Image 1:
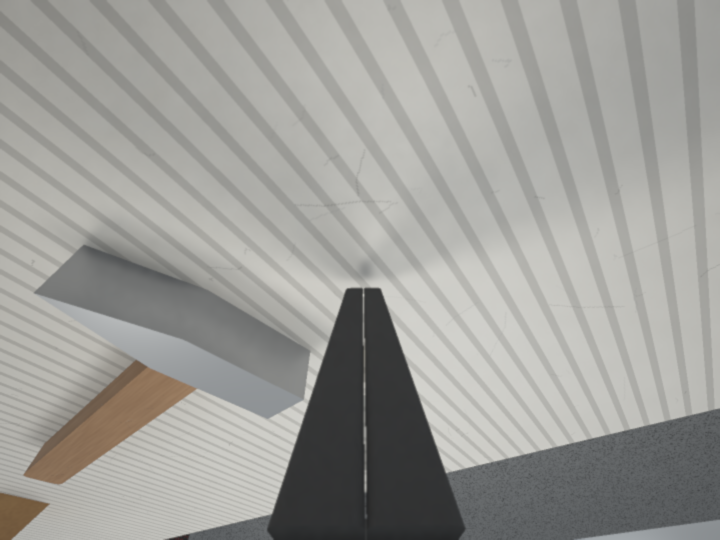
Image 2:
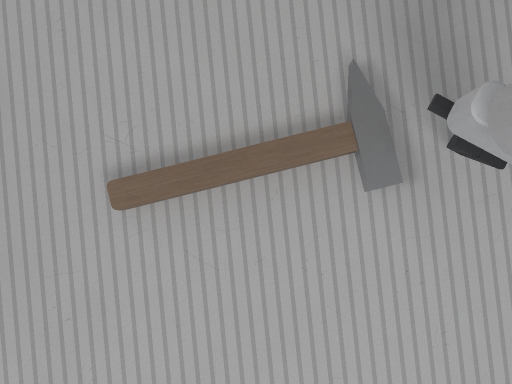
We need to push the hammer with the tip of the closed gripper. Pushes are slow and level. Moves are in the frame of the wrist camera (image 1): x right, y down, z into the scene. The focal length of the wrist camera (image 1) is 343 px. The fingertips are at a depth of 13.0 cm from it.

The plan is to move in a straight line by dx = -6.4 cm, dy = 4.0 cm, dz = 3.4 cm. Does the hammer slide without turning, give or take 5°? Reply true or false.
false

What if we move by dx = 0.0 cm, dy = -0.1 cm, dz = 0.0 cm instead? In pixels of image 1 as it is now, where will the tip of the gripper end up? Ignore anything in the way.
(363, 290)

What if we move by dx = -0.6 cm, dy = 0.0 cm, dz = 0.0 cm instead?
(347, 292)

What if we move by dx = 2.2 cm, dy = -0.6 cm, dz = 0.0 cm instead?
(421, 278)

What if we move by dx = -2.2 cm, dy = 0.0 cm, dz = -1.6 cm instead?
(296, 296)
